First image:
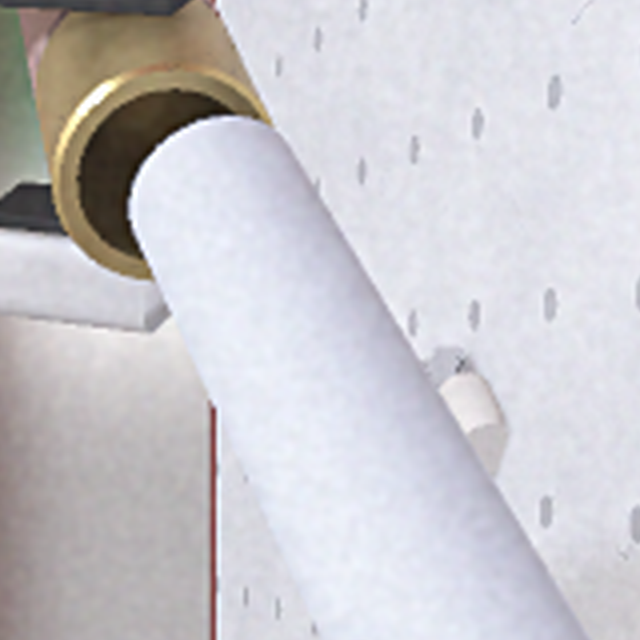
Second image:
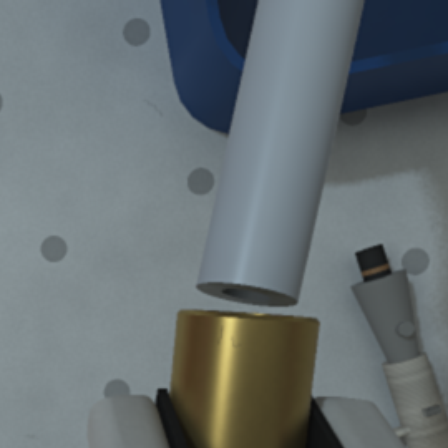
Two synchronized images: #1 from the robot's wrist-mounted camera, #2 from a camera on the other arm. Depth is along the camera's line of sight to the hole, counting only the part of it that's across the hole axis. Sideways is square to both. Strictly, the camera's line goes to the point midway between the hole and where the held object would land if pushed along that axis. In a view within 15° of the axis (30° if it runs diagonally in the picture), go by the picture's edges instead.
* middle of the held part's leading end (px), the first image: (214, 195)
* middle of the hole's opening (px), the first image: (166, 177)
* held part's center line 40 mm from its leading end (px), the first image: (444, 628)
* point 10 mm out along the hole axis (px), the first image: (187, 240)
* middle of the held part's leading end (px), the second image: (245, 295)
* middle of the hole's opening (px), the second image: (247, 313)
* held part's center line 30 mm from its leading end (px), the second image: (304, 26)
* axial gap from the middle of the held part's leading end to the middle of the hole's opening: 1.9 mm
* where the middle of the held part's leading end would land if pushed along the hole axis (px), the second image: (244, 312)
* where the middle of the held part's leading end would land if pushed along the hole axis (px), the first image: (210, 184)
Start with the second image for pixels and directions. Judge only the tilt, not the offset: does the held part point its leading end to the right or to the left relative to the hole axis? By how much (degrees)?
left, 6.0 deg
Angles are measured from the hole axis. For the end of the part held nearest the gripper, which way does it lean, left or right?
right
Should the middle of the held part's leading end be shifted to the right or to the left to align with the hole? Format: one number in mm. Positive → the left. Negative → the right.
-0.3
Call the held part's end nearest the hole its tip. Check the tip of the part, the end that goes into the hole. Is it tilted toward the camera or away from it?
Toward the camera
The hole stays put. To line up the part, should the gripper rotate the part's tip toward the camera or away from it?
Rotate the tip 10.5° away from the camera.
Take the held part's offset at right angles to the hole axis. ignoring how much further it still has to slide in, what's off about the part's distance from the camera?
it's too far
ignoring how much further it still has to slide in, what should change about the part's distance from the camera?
make it closer
